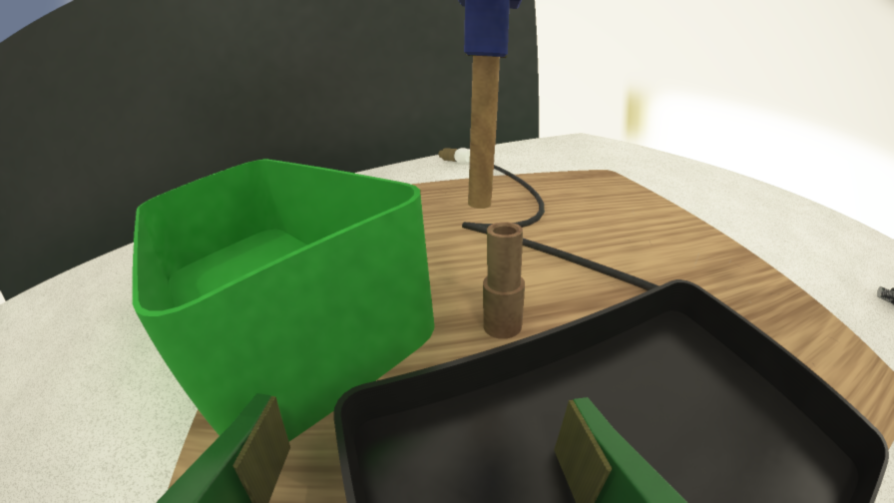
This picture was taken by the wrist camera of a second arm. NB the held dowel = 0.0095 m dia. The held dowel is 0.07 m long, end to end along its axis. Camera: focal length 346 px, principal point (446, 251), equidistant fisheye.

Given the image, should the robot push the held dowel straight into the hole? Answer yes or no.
No. Swing the held dowel's rear end 5 degrees left and 3 degrees away from the camera, pivoting on its tip. Shift the held dowel 10.3 mm right and 1.0 mm toward the camera. Then guide it straight in.
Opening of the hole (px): (504, 228)
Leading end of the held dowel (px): (479, 203)
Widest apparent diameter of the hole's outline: 24 px
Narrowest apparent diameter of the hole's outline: 10 px
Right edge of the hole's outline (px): (516, 228)
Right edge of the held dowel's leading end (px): (491, 204)
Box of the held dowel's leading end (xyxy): [467, 199, 491, 208]
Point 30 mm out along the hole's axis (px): (504, 158)
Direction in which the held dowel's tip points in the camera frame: [-0.01, 0.85, 0.52]
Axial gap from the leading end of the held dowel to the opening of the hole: 10.8 mm
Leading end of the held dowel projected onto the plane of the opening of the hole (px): (480, 228)
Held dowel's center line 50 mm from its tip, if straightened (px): (474, 78)
